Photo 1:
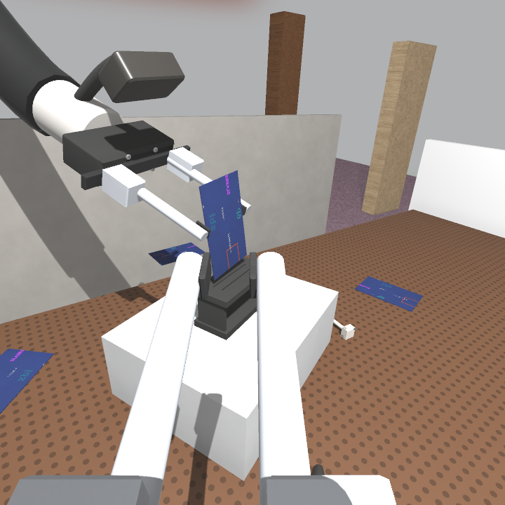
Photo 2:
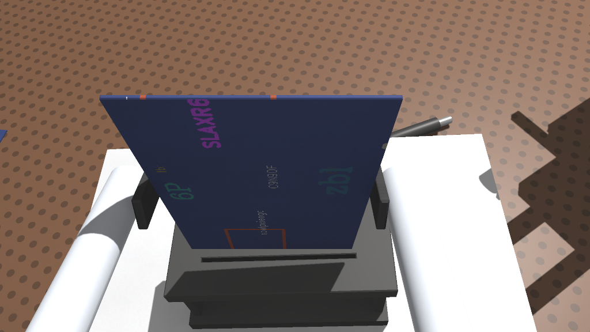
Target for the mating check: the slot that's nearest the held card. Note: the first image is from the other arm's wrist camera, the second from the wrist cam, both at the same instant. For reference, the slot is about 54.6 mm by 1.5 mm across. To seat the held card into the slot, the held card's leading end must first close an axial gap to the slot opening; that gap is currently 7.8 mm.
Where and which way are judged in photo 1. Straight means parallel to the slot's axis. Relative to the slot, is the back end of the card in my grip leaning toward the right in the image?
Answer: No
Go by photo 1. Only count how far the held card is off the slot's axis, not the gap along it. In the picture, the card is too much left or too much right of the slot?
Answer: Too much right
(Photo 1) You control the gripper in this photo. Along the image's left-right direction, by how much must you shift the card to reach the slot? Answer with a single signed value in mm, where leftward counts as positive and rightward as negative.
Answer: +0.9 mm
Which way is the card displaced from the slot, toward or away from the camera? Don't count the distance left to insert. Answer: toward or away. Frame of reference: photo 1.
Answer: away
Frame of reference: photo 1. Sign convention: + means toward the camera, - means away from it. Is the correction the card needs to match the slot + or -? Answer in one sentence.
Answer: The correction is +.
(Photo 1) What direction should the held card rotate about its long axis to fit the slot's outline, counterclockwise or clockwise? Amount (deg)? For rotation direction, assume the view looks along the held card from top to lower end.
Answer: 0 degrees
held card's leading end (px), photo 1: (231, 266)
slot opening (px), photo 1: (230, 274)
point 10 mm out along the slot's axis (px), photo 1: (230, 265)
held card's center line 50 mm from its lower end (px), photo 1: (224, 217)
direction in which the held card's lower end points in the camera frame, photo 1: [0.09, 0.89, 0.44]
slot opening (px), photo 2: (277, 257)
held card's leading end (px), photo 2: (271, 248)
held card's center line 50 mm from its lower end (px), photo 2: (263, 184)
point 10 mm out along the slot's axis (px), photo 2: (274, 245)
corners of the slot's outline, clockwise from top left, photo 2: (203, 257), (353, 253), (353, 257), (203, 261)
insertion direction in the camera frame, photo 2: [0.07, 0.56, 0.83]
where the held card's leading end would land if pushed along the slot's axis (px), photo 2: (274, 257)
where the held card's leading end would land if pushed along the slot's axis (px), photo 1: (231, 273)
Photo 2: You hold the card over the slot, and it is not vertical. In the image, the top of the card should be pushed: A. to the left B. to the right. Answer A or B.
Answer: A
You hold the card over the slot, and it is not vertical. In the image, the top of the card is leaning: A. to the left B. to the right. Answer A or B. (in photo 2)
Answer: B
